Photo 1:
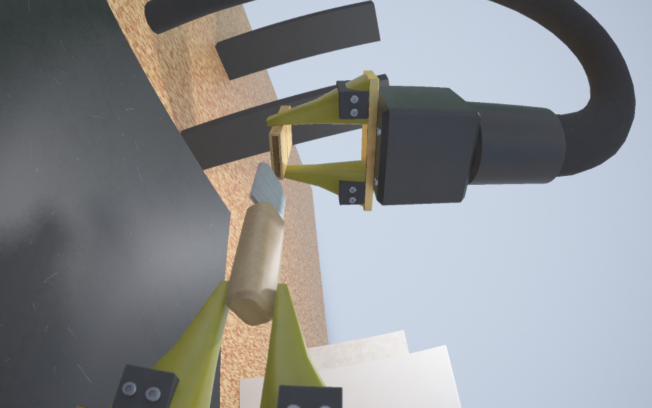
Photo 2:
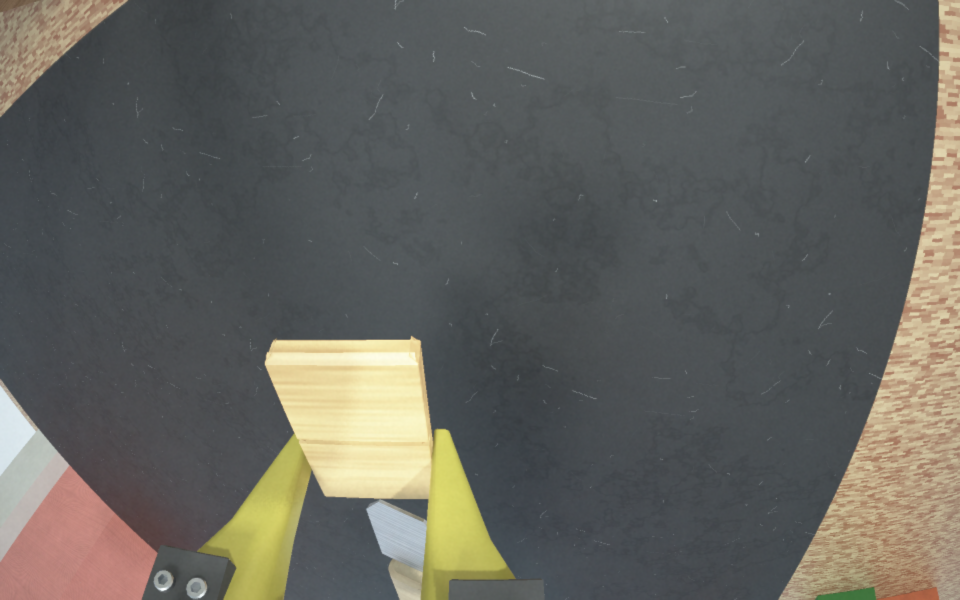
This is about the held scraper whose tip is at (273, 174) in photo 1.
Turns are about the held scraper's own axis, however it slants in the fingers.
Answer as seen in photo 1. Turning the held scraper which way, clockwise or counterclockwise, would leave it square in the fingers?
clockwise

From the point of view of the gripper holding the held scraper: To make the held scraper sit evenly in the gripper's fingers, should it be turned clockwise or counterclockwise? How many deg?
26° clockwise

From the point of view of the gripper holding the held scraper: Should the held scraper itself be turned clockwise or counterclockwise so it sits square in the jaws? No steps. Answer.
clockwise

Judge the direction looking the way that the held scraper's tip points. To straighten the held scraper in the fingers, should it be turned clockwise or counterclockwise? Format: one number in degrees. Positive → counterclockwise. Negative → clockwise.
-26
